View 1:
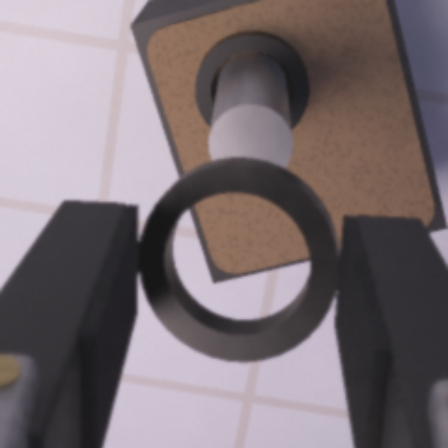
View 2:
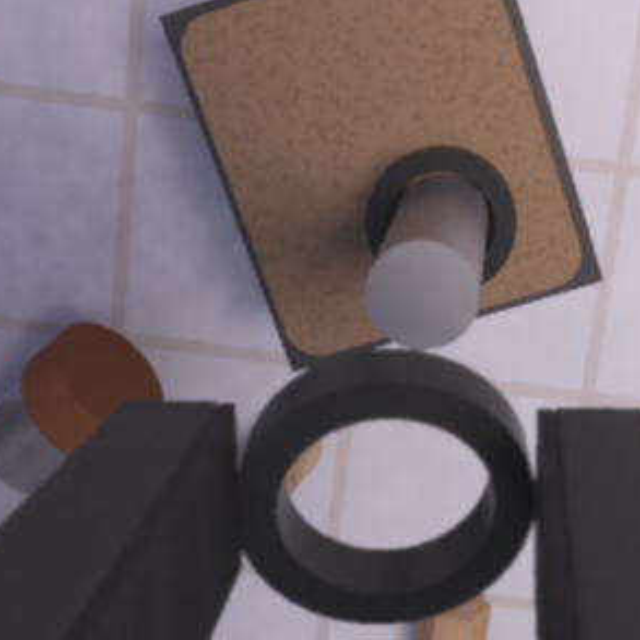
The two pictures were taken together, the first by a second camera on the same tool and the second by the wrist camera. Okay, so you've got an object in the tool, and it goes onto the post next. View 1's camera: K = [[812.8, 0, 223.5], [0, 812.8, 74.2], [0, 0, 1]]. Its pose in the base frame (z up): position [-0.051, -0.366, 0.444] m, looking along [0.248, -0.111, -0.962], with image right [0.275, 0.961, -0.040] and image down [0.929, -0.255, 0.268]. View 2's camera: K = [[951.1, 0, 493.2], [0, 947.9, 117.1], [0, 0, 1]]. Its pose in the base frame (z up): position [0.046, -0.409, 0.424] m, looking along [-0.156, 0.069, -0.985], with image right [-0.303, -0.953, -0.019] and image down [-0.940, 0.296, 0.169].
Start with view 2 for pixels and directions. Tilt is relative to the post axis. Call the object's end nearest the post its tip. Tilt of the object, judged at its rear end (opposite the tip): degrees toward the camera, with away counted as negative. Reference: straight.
-8°
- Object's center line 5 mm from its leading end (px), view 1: [237, 263]

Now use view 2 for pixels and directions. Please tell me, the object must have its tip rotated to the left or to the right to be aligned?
To the right.
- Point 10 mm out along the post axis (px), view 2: [414, 322]
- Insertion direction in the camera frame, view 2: [0.02, -0.17, 0.99]
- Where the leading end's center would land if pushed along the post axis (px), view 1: [246, 141]
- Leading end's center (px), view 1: [241, 252]
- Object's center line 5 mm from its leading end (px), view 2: [387, 505]
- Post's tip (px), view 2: [421, 295]

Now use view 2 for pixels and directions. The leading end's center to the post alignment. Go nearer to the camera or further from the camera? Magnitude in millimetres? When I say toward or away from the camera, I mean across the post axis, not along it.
0.5 mm nearer

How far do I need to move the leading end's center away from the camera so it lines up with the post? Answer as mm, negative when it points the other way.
-0.5
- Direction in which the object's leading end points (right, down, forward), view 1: [0.15, -0.09, 0.98]
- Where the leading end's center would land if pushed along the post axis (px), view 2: [428, 300]
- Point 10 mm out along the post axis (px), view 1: [250, 163]

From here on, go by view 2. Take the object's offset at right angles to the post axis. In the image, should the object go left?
Yes

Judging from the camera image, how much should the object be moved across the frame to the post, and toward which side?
1.1 mm toward the left
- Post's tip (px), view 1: [250, 144]
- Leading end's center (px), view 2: [387, 468]

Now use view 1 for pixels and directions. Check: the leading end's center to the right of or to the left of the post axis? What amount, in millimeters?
0.9 mm left

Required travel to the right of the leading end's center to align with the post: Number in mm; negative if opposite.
0.9
